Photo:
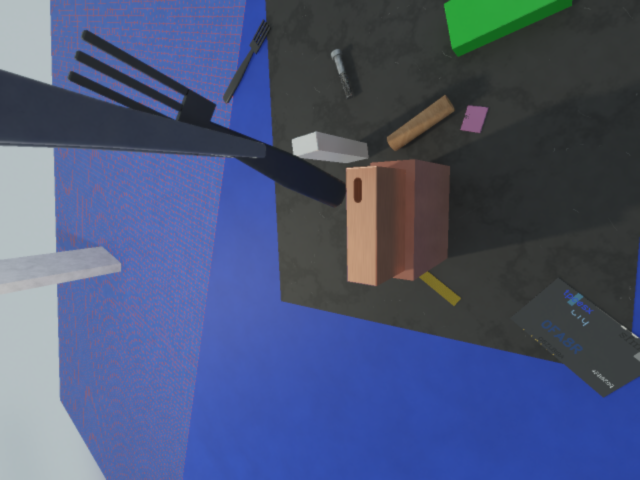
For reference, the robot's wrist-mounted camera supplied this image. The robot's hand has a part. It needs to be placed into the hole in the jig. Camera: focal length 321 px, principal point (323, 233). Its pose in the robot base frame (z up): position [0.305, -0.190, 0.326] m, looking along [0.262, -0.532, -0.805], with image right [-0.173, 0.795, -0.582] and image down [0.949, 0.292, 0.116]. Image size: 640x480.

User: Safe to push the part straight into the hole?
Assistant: No. Tilt the part's rear end 16.8° down in the image and 2.3° closer to the camera, pivoting on its leading end. Roll it 17.3° counterclockwise, as seen from its rear end. Shift the part 0.4 cm up in the image and 0.8 cm farther from the camera. Then push it straight in.
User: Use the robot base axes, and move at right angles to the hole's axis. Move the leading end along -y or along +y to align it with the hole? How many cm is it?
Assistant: 0.8 cm -y
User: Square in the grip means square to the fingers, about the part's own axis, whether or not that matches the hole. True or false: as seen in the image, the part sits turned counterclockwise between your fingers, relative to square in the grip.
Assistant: False
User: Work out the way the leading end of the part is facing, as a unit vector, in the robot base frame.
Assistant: [0.27, 0.11, -0.96]
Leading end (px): (342, 196)
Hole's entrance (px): (357, 190)
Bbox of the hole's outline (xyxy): [353, 177, 362, 202]
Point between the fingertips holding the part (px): (247, 151)
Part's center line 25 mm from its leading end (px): (314, 183)
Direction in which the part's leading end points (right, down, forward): [0.60, 0.18, 0.78]
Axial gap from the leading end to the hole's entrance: 3.1 cm
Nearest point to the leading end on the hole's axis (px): (330, 190)
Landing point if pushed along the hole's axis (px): (368, 195)
